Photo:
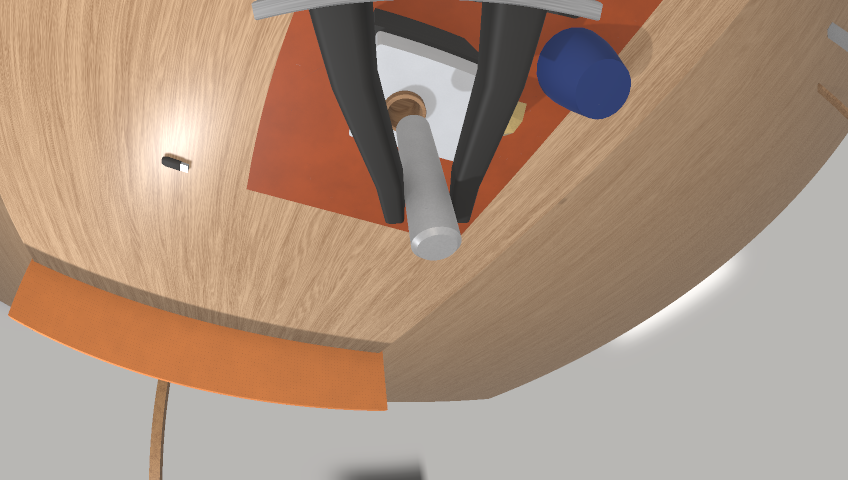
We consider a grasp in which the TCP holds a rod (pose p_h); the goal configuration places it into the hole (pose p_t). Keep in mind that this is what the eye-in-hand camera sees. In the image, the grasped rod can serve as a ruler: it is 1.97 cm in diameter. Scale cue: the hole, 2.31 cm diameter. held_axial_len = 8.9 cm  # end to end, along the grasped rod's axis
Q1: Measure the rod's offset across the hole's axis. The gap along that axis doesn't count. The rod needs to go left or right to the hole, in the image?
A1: Left
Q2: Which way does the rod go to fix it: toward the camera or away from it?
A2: Away from the camera, 2.5 mm.
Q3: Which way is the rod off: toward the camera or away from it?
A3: Toward the camera, 2.5 mm.
